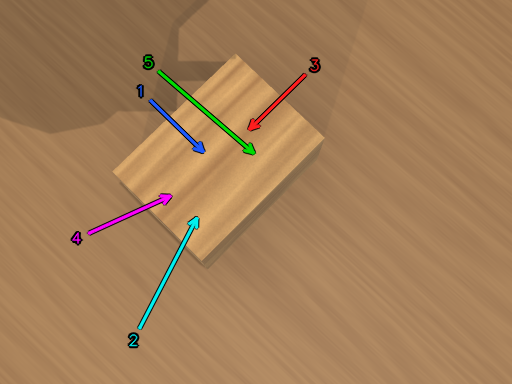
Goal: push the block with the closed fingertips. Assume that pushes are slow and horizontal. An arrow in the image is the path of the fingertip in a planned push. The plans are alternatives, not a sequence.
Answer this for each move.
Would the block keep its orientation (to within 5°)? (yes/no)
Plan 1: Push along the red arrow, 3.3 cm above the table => yes
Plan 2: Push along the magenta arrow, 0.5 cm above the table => yes
